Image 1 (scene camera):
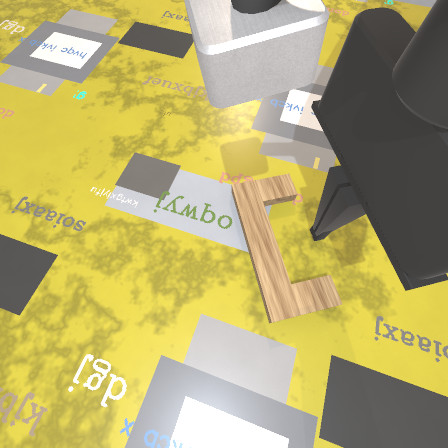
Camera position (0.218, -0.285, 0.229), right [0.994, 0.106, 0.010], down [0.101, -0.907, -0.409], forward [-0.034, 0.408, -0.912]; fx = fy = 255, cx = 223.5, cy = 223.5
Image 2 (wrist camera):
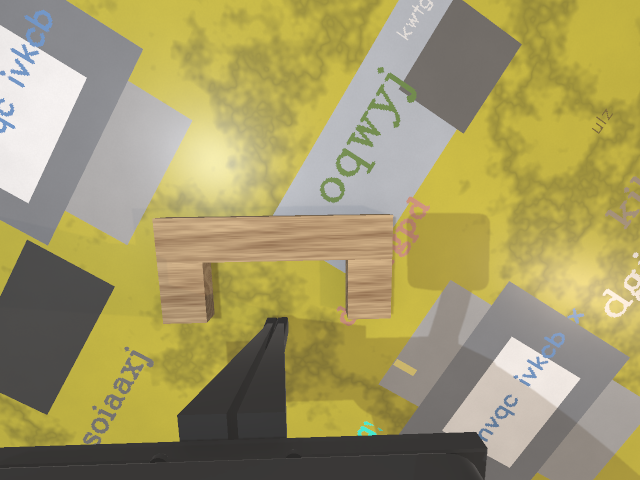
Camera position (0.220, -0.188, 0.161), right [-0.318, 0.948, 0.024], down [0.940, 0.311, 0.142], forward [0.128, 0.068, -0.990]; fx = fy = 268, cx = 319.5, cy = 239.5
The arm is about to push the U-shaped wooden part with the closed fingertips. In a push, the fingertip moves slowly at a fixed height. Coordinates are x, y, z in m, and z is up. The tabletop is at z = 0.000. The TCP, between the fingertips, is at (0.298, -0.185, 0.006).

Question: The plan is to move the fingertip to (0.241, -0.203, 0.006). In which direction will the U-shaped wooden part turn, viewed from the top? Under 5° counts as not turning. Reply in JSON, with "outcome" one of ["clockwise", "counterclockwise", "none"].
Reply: {"outcome": "none"}

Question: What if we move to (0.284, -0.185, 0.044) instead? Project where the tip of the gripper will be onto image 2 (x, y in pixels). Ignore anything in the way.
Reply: (275, 335)

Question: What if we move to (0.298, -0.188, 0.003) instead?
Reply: (273, 322)

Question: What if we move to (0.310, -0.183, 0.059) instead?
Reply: (257, 410)
